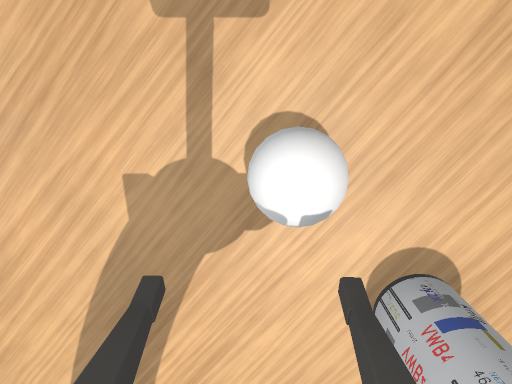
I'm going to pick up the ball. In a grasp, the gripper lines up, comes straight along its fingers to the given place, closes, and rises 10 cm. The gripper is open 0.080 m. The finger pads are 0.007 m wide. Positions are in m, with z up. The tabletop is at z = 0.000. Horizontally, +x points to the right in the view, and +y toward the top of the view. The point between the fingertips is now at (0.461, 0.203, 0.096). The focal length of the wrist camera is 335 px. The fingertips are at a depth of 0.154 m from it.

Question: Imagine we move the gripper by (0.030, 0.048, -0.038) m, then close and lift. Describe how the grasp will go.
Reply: It slips out of the fingers as they lift.

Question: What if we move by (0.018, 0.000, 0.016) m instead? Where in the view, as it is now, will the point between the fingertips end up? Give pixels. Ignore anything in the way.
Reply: (292, 304)
